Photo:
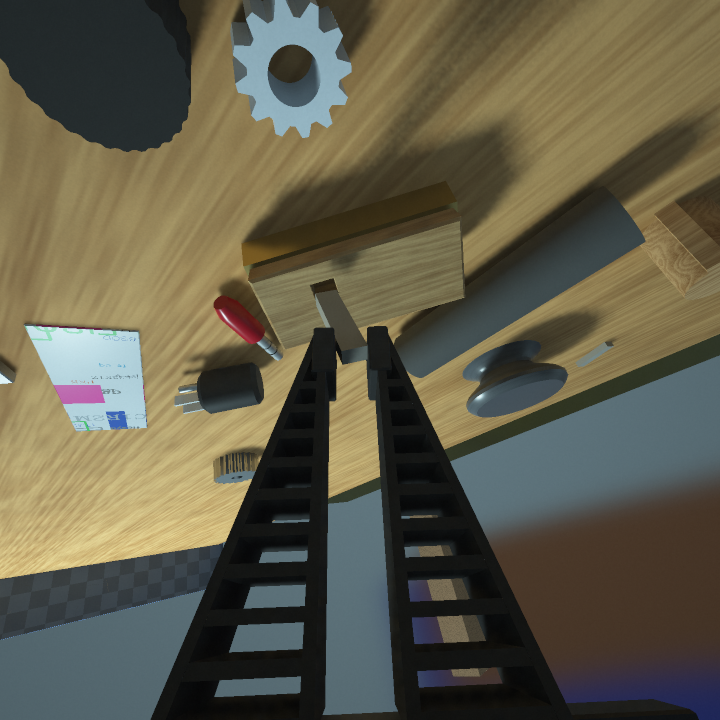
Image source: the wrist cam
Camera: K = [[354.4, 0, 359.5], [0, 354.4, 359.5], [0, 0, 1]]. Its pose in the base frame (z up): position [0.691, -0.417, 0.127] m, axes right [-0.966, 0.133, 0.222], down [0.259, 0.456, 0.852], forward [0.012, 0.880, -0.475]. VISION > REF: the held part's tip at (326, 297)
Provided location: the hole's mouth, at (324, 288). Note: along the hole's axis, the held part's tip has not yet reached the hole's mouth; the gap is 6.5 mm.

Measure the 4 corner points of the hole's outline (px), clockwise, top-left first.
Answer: (310, 285), (333, 278), (338, 292), (315, 299)
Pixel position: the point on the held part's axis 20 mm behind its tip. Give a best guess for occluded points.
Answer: (339, 323)
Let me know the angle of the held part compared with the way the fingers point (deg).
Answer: 22
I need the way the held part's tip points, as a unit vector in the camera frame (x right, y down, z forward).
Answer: [-0.31, -0.60, 0.74]
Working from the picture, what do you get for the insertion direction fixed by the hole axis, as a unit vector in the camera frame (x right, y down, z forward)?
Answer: [-0.15, -0.65, 0.75]
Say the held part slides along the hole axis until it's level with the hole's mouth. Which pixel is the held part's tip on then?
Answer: (324, 289)
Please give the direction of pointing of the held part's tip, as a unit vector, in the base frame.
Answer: [0.15, 0.34, -0.93]
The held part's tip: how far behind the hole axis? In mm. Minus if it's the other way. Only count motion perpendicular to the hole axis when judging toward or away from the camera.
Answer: +0.5
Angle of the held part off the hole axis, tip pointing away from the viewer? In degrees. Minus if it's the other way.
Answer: +1
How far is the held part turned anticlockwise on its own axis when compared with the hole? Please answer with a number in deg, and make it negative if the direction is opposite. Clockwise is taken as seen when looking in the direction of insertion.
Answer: -13
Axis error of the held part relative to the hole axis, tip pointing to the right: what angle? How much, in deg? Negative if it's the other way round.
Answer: -9
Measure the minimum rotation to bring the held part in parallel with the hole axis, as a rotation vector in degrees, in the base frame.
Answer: [0, 9, 3]
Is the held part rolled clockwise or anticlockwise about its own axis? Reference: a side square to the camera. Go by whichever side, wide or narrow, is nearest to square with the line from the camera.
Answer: Clockwise
